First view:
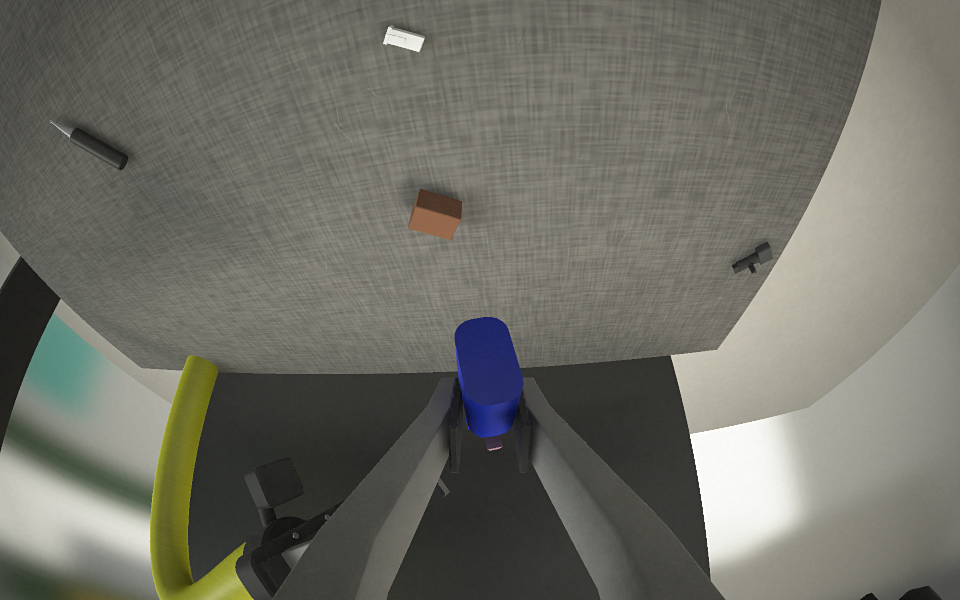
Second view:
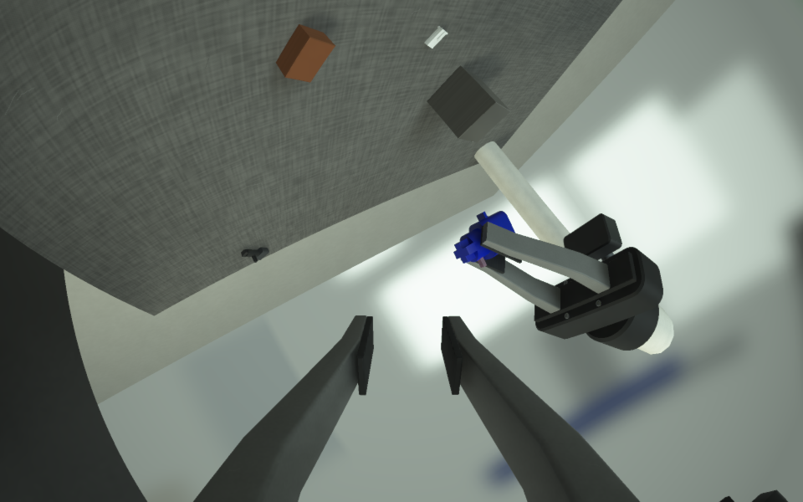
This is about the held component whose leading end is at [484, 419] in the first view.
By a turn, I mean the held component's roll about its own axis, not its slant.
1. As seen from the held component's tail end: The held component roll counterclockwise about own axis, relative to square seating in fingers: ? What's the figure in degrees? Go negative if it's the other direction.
12
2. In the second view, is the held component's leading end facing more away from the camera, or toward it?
Toward
